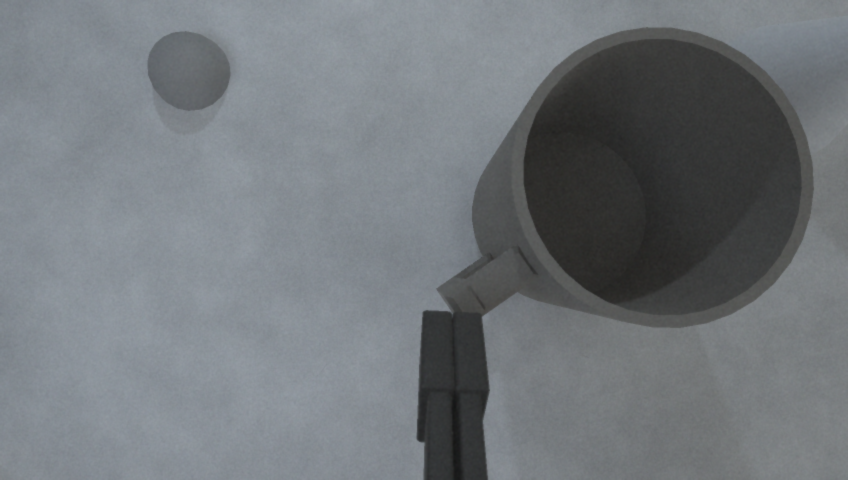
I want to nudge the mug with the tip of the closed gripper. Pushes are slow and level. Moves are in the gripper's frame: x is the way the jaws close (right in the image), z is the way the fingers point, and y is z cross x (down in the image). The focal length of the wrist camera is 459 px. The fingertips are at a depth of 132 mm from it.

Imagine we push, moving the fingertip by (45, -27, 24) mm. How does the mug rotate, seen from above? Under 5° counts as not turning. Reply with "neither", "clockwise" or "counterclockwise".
neither

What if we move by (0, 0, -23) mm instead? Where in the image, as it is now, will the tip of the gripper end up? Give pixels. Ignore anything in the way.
(450, 412)

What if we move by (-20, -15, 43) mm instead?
(392, 211)
